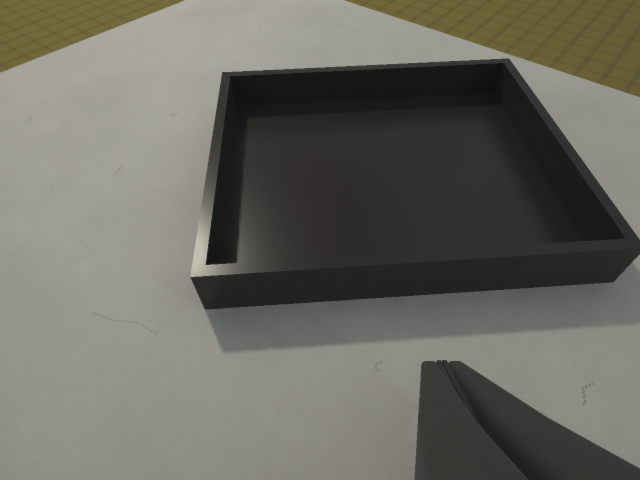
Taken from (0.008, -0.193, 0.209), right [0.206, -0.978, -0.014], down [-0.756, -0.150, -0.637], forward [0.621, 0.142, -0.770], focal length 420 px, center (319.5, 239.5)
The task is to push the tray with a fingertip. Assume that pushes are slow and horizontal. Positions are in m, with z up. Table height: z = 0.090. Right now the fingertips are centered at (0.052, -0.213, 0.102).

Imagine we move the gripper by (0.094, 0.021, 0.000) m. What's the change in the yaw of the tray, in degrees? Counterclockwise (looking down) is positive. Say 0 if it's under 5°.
0

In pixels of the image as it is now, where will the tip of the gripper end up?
(391, 149)

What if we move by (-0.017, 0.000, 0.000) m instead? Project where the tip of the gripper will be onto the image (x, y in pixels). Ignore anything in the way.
(436, 464)

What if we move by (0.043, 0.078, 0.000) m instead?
(211, 221)

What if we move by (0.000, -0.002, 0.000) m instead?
(449, 392)

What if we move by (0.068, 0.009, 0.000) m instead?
(418, 198)
